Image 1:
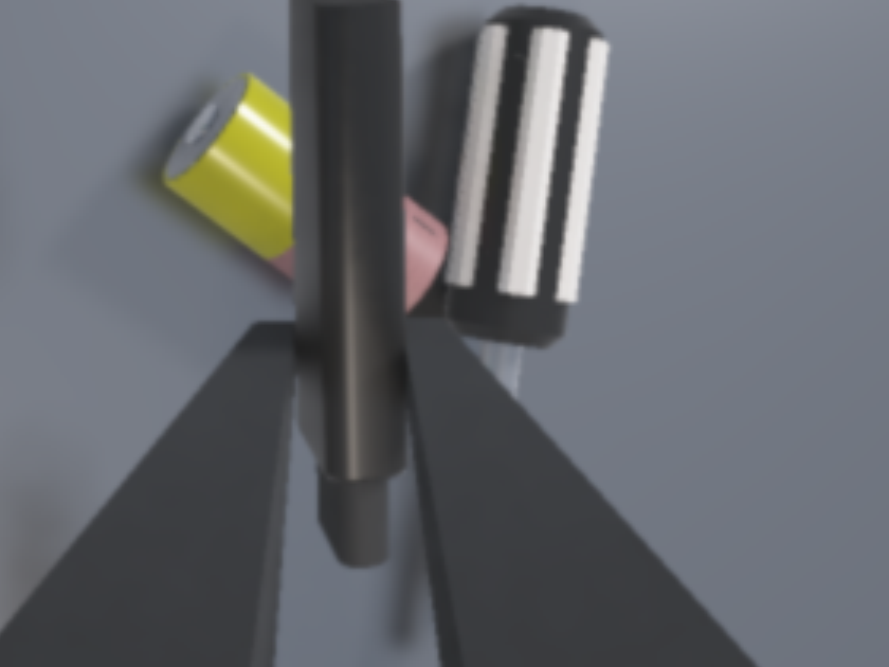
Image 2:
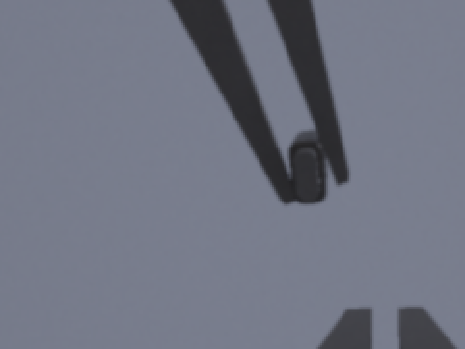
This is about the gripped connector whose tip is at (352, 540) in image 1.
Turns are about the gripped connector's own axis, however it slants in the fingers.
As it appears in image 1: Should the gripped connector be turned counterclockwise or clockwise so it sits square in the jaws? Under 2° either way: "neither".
Clockwise

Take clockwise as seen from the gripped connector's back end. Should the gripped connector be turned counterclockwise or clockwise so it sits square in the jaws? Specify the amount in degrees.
Clockwise, 14°

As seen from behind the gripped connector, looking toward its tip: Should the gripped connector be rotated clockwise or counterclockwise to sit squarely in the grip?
Clockwise

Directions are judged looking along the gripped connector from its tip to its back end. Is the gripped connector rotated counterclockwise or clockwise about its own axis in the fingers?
Clockwise
